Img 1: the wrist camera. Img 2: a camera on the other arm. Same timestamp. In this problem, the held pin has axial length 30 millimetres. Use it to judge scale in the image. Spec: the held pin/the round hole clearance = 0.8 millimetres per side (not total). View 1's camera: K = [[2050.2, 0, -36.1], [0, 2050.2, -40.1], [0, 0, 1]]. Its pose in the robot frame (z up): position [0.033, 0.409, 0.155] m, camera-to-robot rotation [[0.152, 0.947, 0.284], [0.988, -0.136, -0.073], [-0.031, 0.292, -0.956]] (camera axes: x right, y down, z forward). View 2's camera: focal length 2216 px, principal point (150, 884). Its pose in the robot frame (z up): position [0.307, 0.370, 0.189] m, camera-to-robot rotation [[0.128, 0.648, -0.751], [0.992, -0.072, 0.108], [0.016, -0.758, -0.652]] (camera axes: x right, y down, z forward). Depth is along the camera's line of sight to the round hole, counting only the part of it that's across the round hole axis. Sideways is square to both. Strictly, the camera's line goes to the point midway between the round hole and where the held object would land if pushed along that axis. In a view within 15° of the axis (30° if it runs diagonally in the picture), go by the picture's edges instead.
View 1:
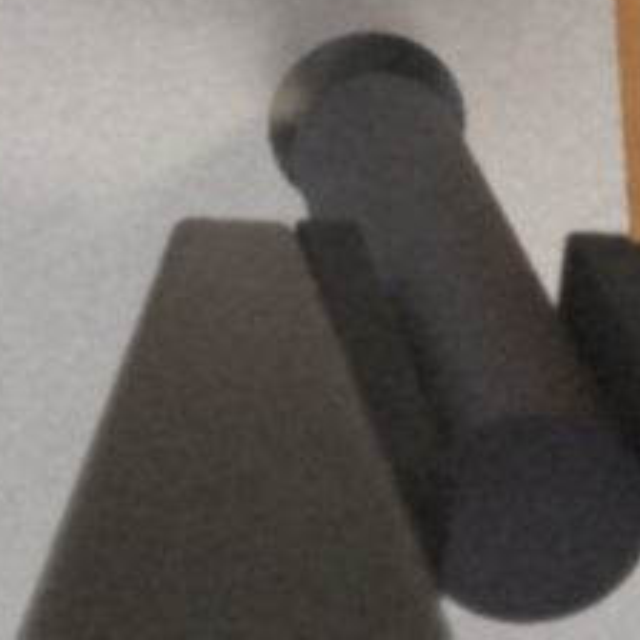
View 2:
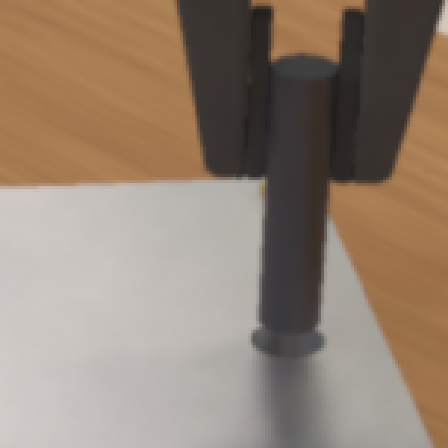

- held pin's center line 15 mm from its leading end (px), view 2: (296, 197)
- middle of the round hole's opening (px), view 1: (366, 124)
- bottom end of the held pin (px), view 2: (289, 320)
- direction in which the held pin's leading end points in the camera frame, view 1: [0.03, -0.29, 0.96]
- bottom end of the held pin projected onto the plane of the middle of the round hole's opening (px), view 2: (288, 340)
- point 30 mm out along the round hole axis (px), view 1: (513, 470)
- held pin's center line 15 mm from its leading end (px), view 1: (439, 301)
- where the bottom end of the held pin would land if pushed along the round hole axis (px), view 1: (366, 128)
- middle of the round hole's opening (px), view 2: (288, 339)
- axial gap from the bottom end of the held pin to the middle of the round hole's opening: 2.6 mm

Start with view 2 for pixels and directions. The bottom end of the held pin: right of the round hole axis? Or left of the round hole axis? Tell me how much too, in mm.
0.0 mm

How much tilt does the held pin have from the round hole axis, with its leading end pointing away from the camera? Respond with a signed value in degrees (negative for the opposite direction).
0
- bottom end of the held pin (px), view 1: (375, 150)
